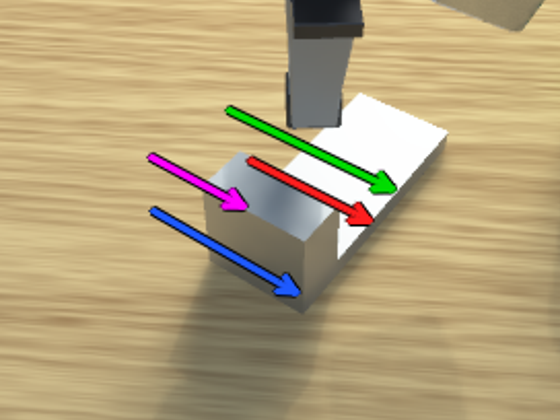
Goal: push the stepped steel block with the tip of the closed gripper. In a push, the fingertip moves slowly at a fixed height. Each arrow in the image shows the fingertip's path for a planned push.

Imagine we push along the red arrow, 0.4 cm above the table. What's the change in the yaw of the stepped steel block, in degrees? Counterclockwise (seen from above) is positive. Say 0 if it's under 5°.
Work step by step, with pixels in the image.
The push goes from (250, 160) to (368, 220).
In the image, it goes mostly right.
The center of mass is at (310, 204). Projected to the push's height, it's at (310, 221).
The push's line passes above the center of mass.
Pushing right, above the center of mass, turns it clockwise.
Answer: -52
